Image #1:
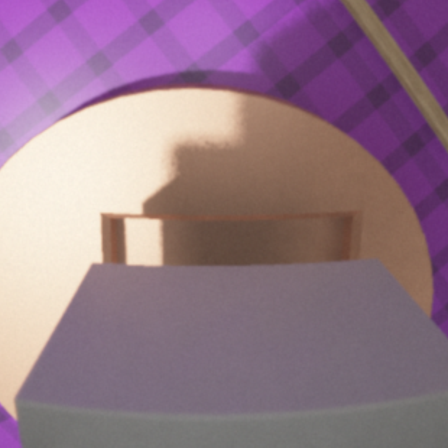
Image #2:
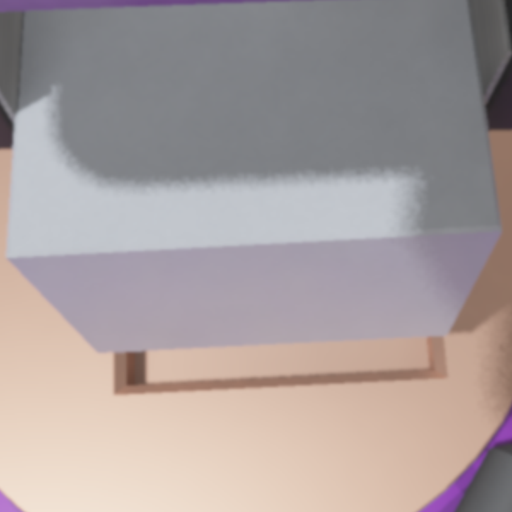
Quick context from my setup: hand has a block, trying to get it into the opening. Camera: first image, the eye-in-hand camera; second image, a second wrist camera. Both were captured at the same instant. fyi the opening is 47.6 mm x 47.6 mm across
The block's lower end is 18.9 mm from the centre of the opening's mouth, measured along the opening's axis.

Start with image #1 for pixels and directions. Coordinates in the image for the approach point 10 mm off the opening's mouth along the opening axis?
(231, 354)

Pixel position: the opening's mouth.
(230, 328)

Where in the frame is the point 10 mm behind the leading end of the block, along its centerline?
(235, 415)

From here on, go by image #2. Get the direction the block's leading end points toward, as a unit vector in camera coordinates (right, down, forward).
[0.05, 0.36, 0.93]

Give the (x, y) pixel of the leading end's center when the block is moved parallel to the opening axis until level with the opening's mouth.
(272, 228)

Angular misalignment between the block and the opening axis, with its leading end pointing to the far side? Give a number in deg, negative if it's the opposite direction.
-2

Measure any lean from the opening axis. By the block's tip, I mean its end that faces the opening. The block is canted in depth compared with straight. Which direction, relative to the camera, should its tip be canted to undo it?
Away from the camera

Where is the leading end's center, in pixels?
(264, 185)

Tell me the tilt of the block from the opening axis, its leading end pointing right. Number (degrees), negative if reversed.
-1

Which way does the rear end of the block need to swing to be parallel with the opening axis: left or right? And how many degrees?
1° left

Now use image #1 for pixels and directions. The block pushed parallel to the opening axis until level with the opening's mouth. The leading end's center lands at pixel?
(230, 328)

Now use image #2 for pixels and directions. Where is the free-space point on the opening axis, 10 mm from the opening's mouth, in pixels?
(268, 206)

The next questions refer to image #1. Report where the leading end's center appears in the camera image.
(233, 381)

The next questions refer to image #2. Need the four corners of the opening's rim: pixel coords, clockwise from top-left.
(126, 103), (407, 85), (436, 368), (123, 384)

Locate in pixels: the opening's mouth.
(272, 228)
